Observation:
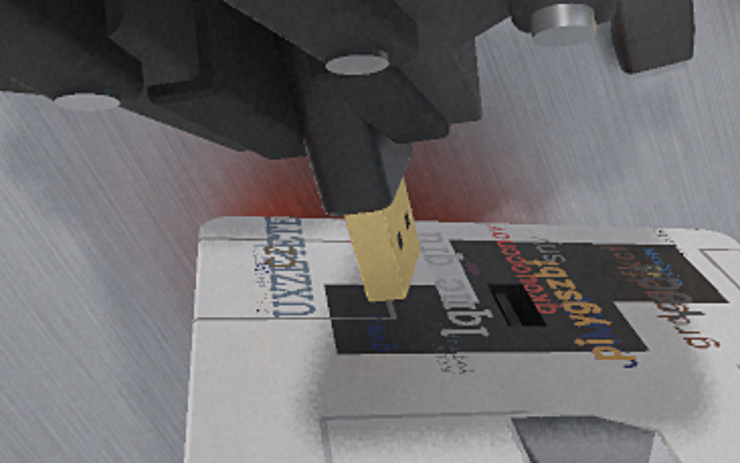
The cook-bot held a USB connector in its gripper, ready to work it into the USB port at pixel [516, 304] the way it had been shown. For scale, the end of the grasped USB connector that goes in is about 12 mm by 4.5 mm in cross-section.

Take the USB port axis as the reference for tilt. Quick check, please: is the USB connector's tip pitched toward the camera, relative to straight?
No
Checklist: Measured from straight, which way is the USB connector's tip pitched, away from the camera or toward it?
The tip is pitched 5.0° away from the camera.
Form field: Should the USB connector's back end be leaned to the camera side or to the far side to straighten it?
The back end should be leaned 5.0° to the far side.
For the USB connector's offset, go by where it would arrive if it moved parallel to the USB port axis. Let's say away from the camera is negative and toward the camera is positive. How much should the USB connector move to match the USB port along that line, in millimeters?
-5.5 mm
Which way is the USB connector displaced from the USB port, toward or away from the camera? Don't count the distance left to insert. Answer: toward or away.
toward
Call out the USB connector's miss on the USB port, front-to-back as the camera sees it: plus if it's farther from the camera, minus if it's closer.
-5.5 mm
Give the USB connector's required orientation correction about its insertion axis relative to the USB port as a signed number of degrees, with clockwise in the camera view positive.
-17.8°
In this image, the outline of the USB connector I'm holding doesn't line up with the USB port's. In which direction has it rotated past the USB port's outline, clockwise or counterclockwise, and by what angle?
Clockwise, 17.8°.
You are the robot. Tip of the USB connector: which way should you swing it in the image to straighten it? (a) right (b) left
b
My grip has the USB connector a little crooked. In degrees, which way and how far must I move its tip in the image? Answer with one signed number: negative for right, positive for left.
16.2°
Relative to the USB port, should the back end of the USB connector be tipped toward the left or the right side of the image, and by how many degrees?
Toward the right side, 16.2 degrees
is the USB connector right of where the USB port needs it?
no
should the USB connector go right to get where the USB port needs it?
yes
